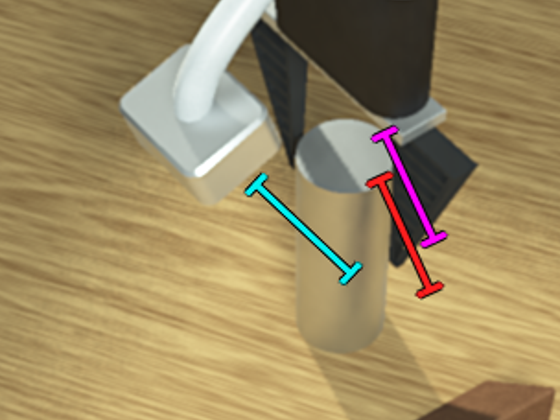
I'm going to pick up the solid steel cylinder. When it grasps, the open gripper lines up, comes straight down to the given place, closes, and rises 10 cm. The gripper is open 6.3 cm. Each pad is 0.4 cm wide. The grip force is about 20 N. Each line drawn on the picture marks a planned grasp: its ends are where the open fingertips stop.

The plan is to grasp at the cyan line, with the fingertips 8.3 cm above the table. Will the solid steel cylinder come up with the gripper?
No
